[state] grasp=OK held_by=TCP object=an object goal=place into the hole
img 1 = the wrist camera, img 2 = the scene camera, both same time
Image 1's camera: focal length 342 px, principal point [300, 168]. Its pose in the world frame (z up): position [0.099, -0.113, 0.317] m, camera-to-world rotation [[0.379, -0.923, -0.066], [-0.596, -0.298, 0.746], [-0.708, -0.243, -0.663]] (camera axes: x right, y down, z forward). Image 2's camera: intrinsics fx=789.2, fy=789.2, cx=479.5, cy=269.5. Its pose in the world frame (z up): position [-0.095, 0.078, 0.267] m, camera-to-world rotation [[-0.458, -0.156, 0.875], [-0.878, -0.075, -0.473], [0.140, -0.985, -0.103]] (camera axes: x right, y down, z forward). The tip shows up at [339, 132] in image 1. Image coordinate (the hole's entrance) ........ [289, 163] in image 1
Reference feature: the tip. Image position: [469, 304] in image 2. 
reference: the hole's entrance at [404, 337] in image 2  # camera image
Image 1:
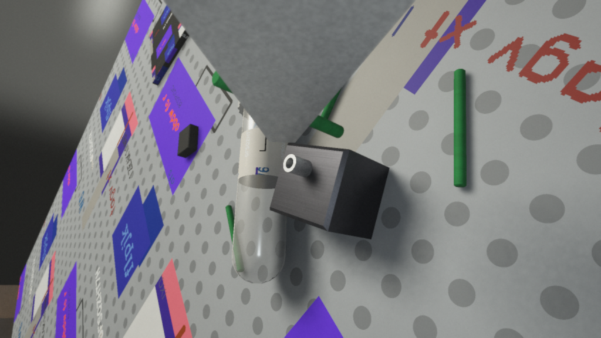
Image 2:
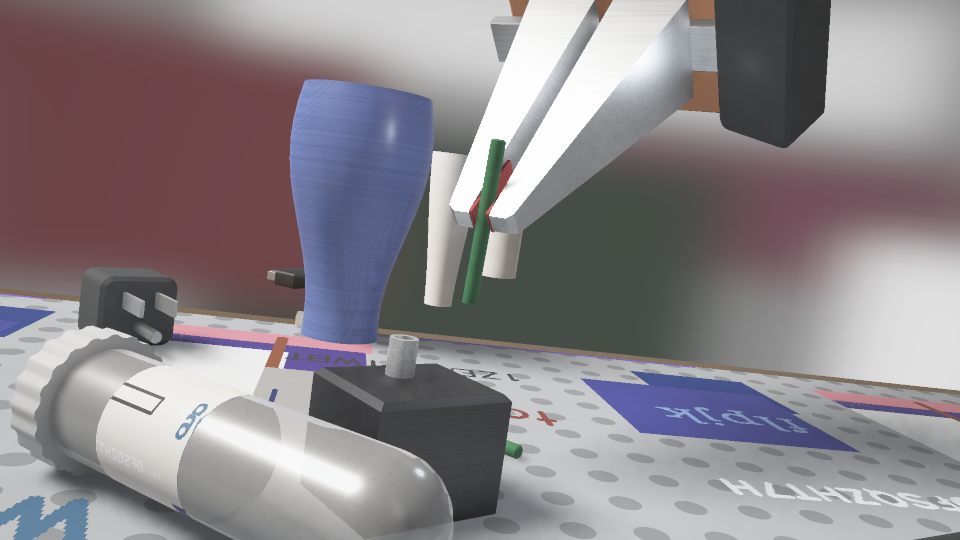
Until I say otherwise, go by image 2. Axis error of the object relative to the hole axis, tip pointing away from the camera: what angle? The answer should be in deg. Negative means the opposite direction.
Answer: 0.9
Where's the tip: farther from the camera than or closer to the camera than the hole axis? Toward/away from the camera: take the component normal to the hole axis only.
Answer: Farther
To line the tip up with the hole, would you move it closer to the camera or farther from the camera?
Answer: Closer
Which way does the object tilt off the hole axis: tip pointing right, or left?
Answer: Left
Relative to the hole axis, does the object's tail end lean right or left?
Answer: Right
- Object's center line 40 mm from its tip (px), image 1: [244, 89]
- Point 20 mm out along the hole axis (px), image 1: [250, 149]
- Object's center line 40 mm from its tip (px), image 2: [493, 169]
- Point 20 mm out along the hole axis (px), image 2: [414, 261]
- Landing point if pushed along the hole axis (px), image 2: [466, 326]
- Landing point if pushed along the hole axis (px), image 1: [351, 138]
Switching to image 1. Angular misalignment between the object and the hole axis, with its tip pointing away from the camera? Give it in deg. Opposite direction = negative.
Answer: 1.5
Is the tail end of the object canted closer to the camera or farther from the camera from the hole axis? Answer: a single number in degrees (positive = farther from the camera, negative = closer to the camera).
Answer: -1.5
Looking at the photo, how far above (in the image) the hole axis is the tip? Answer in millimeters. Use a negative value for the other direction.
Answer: 17.8
